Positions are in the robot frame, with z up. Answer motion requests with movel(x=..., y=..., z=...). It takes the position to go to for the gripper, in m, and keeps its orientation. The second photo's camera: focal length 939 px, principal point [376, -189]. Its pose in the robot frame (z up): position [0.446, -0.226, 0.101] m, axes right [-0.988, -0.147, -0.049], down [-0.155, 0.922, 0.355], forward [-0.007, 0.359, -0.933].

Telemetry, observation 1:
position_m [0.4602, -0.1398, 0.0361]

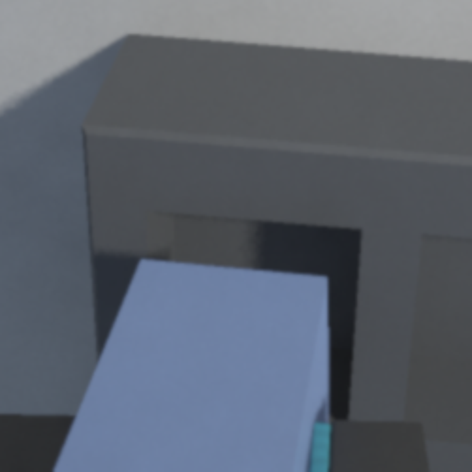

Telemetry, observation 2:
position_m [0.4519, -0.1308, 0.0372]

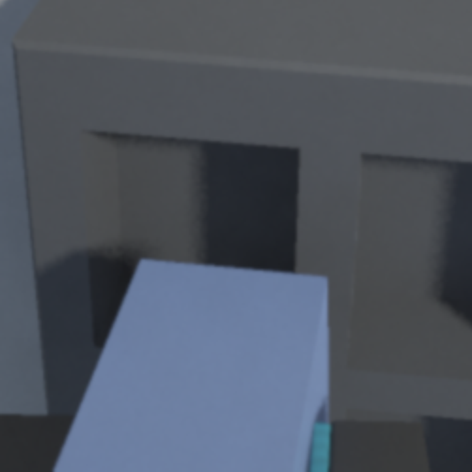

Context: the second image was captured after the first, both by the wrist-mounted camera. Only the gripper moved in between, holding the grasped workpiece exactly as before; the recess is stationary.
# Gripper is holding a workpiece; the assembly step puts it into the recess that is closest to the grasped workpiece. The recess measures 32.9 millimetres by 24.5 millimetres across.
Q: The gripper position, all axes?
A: [0.4519, -0.1308, 0.0372]
